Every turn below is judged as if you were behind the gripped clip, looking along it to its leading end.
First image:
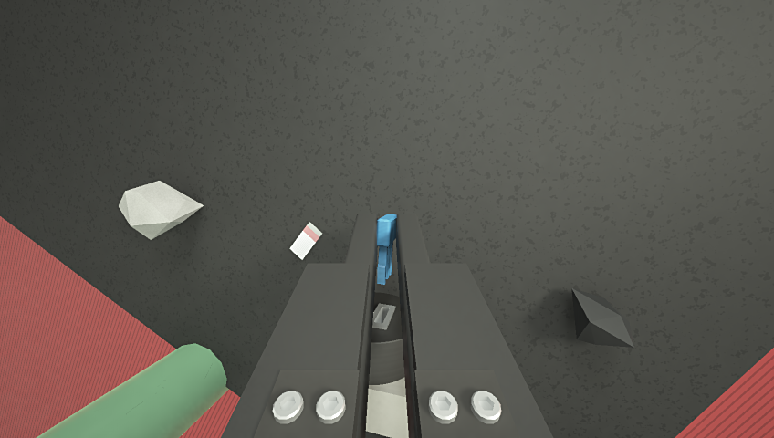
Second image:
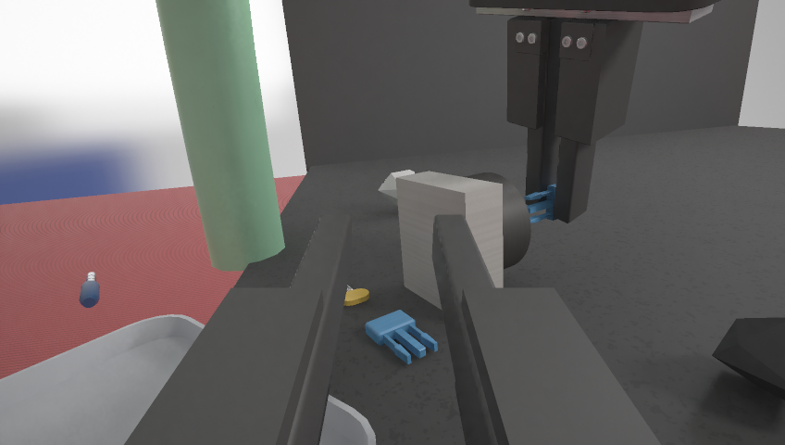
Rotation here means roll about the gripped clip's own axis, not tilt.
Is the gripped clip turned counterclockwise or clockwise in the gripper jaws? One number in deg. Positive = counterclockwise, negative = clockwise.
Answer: -13
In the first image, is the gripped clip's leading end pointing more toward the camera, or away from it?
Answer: away
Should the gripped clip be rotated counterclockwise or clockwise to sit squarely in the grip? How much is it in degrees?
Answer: counterclockwise, 13°
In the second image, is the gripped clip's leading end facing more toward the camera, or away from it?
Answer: toward
